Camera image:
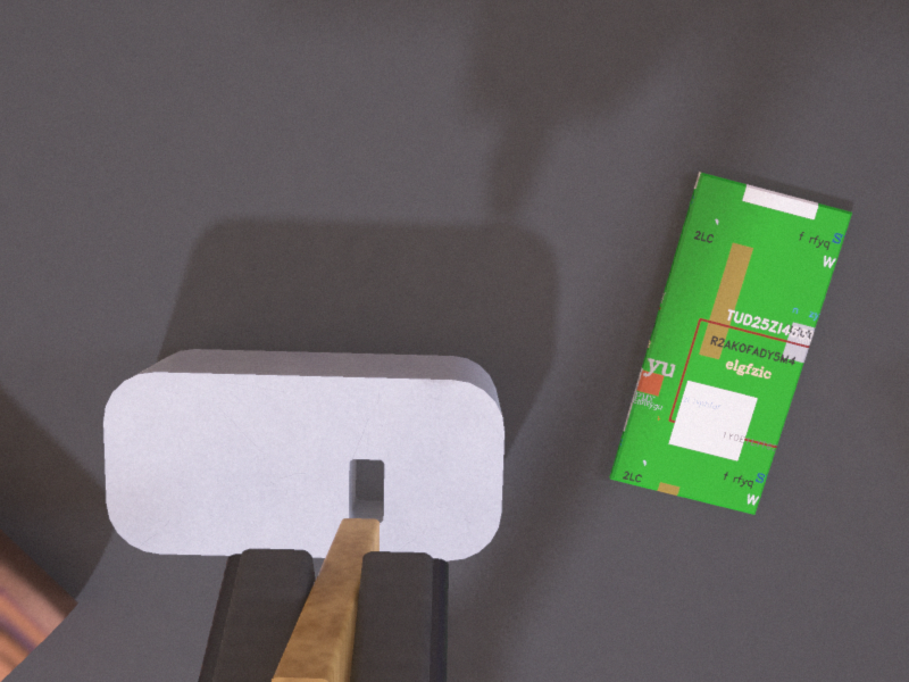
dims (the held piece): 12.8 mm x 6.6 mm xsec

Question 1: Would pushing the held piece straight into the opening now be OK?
No. Move the held piece 0.0019 m to the left and 0.0011 m toward the viewer. Then slide it straight in.

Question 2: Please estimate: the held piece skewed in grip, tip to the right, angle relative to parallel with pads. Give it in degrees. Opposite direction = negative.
2

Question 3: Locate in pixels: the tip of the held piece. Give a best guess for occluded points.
(360, 553)

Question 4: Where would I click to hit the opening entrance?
(366, 491)

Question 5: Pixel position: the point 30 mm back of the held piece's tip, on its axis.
(331, 637)

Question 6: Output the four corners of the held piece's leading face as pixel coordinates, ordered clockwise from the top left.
(344, 519), (377, 520), (376, 587), (343, 586)

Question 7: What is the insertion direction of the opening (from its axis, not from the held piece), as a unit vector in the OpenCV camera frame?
[-0.01, -0.16, 0.99]

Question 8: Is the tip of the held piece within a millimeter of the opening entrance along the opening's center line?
No

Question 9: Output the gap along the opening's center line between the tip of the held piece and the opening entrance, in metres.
0.0278 m

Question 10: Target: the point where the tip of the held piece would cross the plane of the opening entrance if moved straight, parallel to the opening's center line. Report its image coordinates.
(374, 498)

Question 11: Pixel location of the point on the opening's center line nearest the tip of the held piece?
(351, 545)
